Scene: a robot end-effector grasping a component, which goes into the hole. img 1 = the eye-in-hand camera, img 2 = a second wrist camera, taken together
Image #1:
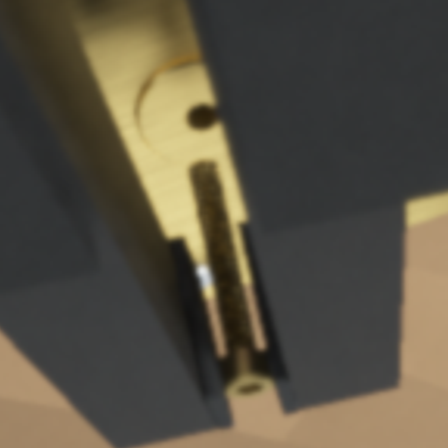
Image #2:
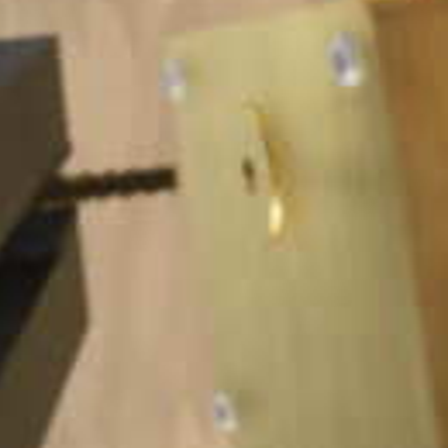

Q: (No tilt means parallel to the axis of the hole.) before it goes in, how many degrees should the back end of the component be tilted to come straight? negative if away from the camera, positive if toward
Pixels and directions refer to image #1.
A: +17°
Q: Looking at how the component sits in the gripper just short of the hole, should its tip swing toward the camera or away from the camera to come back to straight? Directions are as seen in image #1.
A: Its tip should swing 17° away from the camera.
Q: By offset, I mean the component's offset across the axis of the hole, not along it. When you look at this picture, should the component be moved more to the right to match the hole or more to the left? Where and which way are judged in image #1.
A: right
